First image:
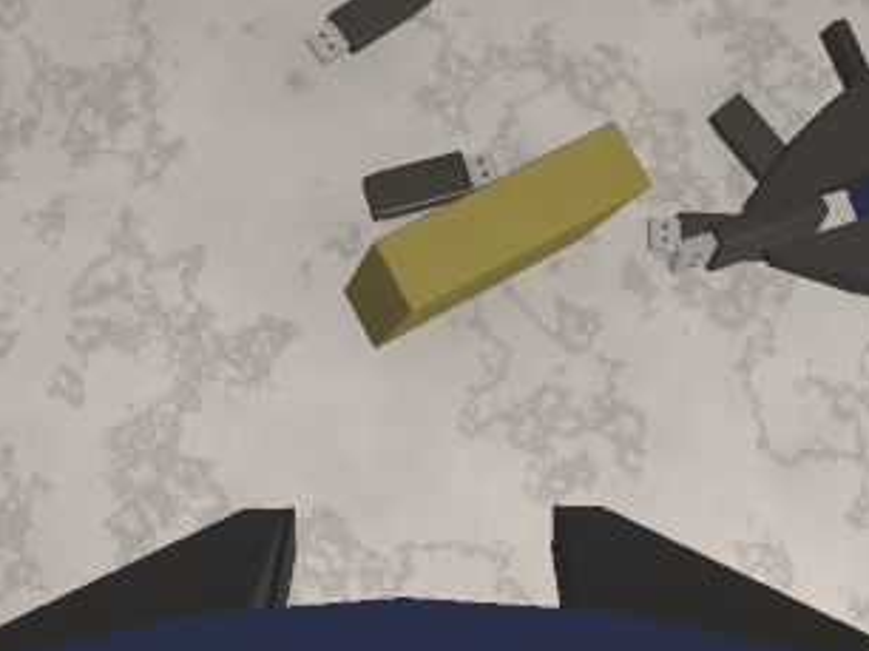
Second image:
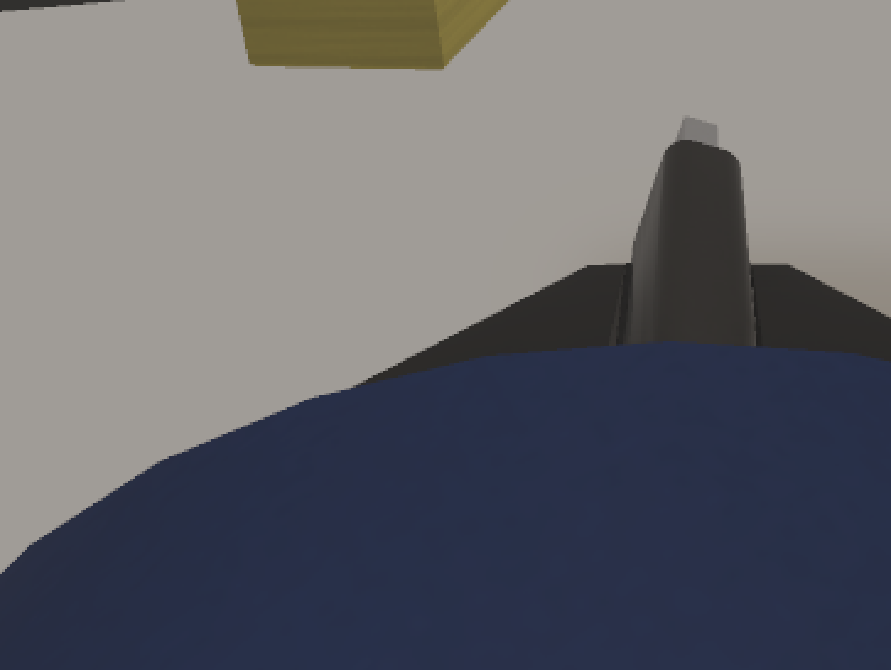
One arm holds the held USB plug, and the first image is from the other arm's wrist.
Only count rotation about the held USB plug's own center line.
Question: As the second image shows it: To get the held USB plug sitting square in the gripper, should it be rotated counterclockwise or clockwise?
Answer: counterclockwise
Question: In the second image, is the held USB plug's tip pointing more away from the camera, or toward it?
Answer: away
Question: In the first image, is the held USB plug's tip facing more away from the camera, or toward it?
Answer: toward
